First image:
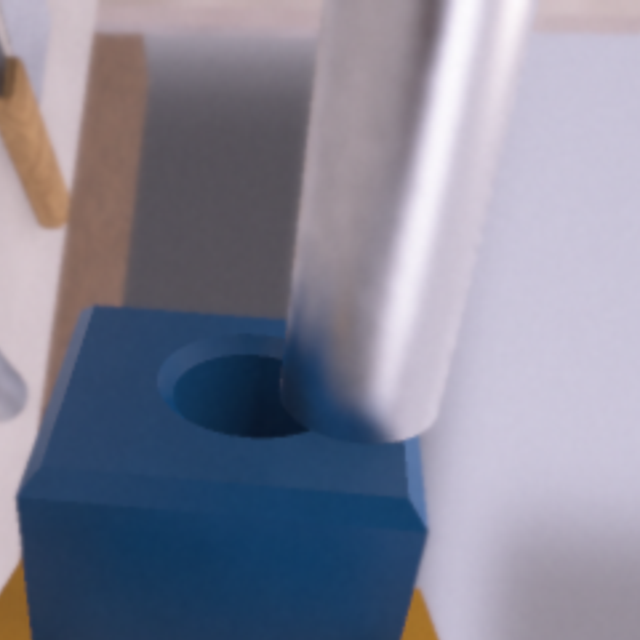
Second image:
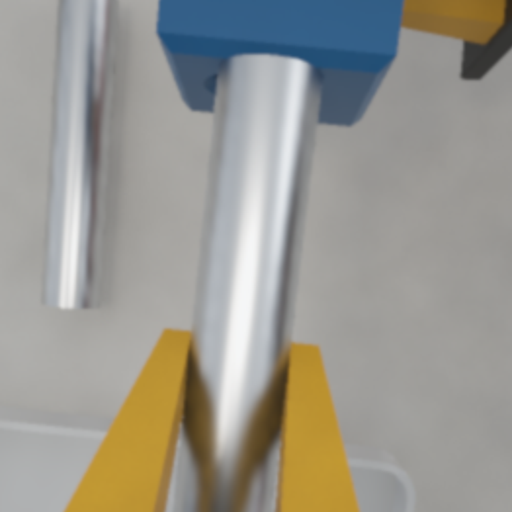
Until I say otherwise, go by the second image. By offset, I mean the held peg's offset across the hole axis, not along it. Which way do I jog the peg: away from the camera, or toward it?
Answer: away

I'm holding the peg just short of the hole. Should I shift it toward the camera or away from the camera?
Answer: I should shift it away from the camera.

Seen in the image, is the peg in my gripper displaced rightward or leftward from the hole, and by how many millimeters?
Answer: Rightward, 1 mm

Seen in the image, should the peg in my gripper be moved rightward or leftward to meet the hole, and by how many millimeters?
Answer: Leftward, 1 mm

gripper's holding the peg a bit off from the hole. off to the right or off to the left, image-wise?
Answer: to the right
